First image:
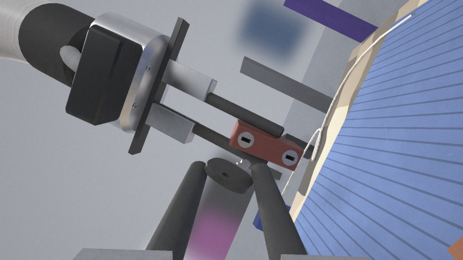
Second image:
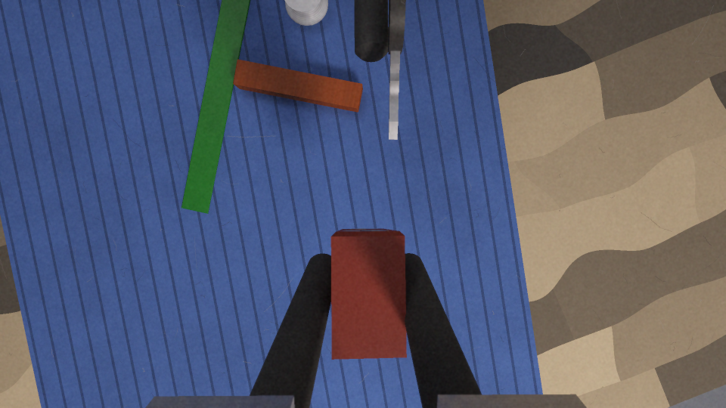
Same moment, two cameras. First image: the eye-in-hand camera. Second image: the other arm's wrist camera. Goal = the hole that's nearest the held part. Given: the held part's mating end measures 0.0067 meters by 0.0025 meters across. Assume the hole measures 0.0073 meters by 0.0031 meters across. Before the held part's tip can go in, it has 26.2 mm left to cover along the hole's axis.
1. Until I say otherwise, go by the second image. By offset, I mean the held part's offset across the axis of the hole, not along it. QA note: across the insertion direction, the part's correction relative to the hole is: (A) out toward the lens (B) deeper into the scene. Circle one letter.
A

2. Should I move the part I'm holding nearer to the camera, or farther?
I should move it nearer.

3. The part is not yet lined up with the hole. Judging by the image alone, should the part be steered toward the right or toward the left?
Toward the left

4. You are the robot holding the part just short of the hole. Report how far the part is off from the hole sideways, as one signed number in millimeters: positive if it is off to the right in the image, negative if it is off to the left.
+8.0 mm

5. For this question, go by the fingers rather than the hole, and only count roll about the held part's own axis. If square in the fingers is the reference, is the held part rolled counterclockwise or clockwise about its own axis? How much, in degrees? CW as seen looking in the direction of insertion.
26° clockwise

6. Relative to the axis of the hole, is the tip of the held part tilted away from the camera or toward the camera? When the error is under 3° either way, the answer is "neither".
Away
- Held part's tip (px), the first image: (246, 161)
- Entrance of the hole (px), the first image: (245, 139)
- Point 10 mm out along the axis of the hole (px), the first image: (246, 143)
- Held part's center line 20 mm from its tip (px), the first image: (238, 167)
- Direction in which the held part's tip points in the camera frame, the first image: [0.31, -0.07, 0.95]
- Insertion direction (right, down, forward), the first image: [-0.01, -0.21, 0.98]
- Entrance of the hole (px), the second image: (365, 230)
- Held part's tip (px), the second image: (392, 139)
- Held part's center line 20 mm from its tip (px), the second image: (394, 64)
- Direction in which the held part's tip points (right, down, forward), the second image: [0.00, 0.95, 0.30]
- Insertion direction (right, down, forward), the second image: [0.01, 1.00, -0.04]
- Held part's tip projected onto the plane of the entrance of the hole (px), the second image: (394, 230)
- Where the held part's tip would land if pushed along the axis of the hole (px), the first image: (244, 150)

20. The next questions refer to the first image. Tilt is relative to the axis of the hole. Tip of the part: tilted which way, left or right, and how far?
16° to the right

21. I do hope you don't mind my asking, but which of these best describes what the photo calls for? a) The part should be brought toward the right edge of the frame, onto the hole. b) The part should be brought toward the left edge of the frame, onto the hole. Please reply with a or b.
a

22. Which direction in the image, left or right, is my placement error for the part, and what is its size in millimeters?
Left, 2.4 mm
